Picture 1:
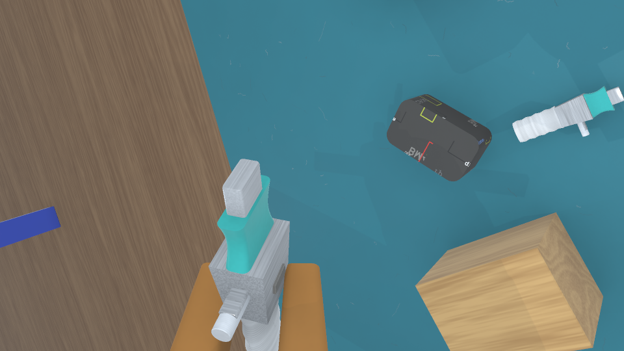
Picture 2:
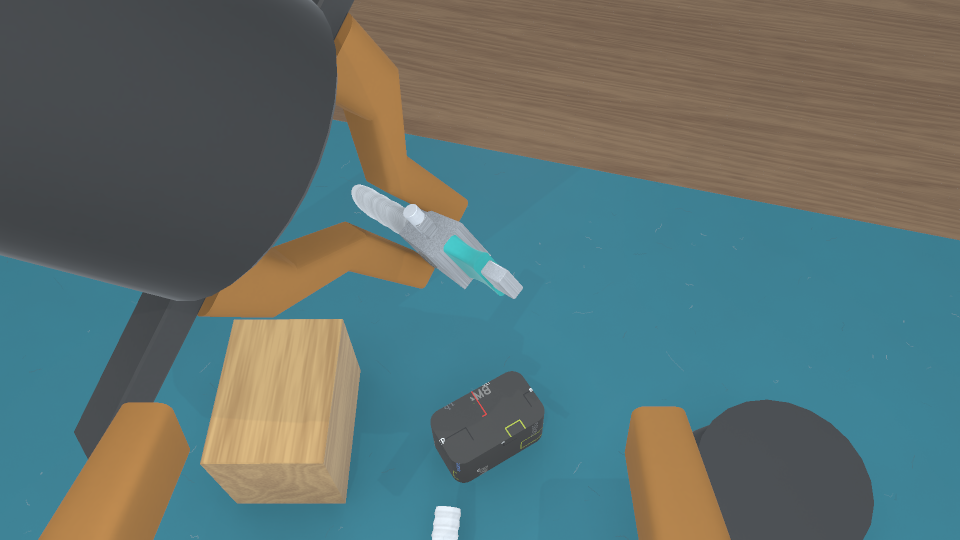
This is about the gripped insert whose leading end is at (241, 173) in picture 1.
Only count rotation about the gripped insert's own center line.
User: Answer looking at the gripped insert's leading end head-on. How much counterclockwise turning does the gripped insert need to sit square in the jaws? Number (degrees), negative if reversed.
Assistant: 15
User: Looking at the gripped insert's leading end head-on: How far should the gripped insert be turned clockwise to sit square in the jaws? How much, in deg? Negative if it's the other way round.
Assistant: -15
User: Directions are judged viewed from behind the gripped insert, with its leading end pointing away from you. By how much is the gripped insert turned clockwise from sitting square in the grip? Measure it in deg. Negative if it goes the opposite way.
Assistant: -15
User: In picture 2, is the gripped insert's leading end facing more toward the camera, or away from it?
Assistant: Toward
